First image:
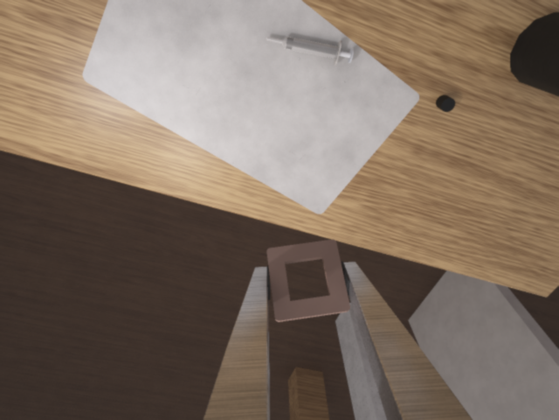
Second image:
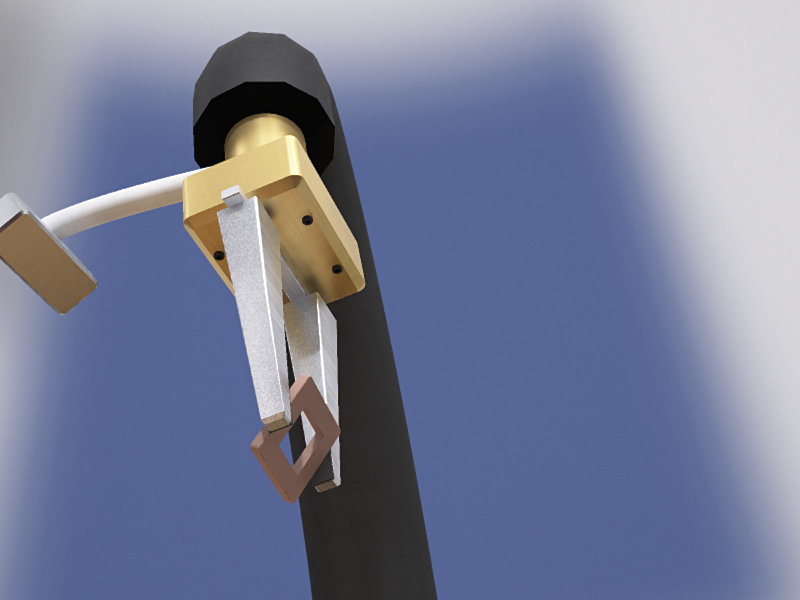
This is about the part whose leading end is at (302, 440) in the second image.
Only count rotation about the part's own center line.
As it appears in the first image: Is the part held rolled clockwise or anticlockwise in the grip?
Anticlockwise
